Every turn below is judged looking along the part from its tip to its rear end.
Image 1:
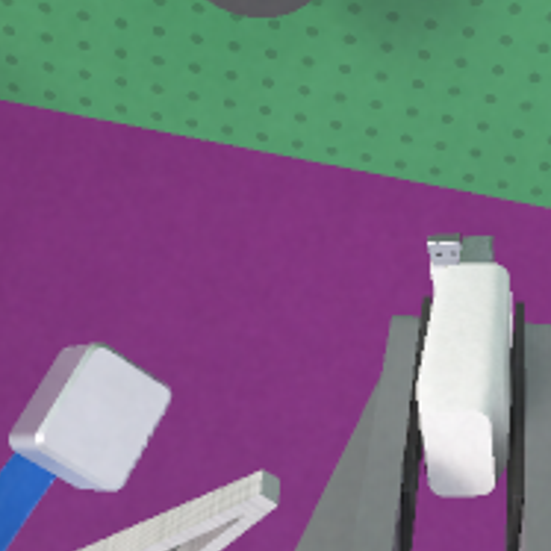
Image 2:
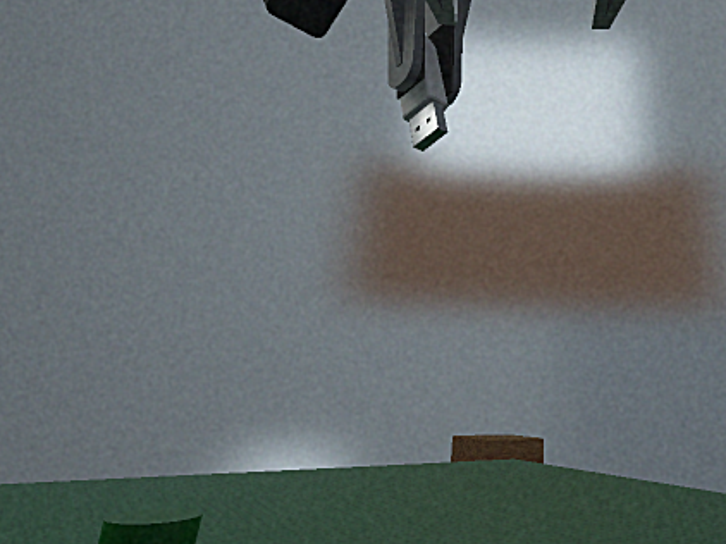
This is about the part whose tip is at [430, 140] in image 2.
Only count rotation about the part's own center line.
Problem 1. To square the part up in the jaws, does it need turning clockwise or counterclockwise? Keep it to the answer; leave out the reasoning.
Counterclockwise
